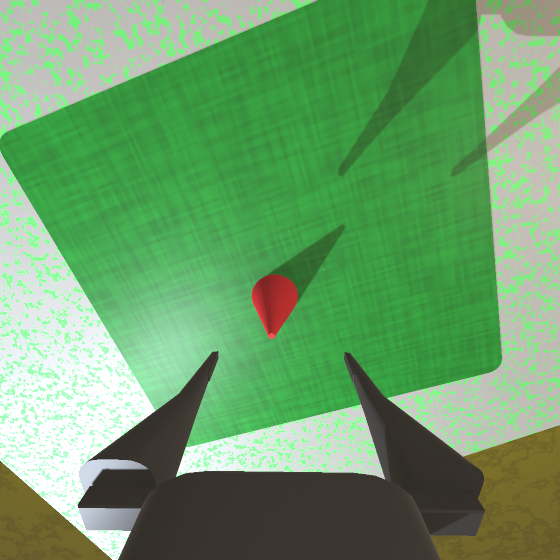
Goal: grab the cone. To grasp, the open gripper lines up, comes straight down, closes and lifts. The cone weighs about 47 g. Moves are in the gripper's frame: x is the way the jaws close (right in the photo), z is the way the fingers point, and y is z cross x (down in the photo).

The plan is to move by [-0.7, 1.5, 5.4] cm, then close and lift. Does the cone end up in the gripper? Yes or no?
No

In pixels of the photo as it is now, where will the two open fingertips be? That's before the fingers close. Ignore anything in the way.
[227, 331] and [319, 332]

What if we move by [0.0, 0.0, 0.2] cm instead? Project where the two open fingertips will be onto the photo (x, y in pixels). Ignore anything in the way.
[219, 352] and [343, 353]

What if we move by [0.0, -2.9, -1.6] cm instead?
[207, 323] and [355, 324]
